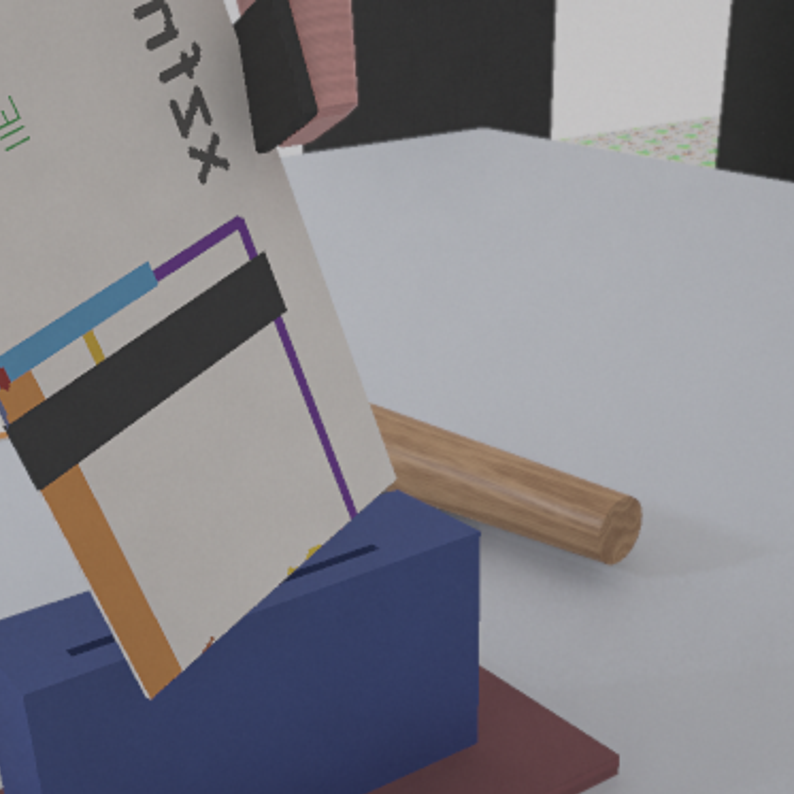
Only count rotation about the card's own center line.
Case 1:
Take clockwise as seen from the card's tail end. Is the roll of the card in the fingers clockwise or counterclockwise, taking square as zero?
Counterclockwise
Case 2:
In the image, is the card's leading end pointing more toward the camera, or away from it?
Away
